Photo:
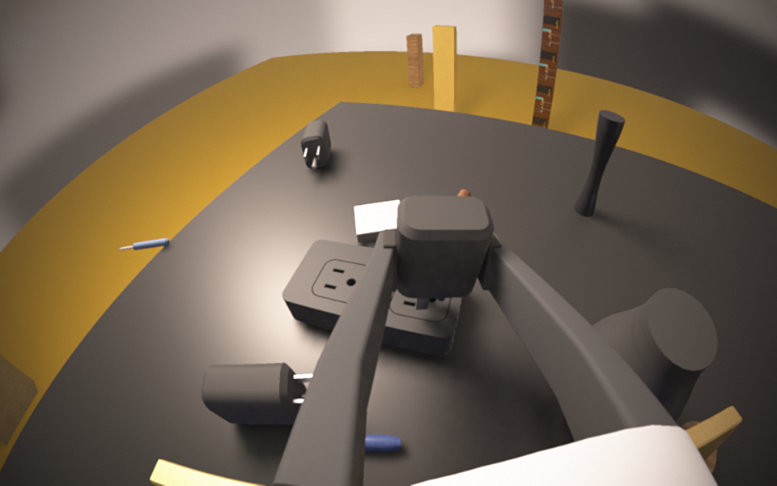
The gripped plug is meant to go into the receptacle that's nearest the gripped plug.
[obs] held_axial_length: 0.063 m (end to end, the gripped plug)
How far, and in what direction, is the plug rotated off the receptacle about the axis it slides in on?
17 degrees counterclockwise

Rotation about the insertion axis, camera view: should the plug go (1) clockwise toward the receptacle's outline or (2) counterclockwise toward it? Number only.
1

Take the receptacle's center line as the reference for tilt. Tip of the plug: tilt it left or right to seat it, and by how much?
Right by 5°

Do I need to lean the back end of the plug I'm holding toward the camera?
No.

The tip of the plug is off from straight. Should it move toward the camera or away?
toward

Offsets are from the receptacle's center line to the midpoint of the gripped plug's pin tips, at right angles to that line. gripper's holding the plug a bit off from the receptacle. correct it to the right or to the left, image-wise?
to the left

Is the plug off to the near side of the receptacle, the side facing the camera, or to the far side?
near
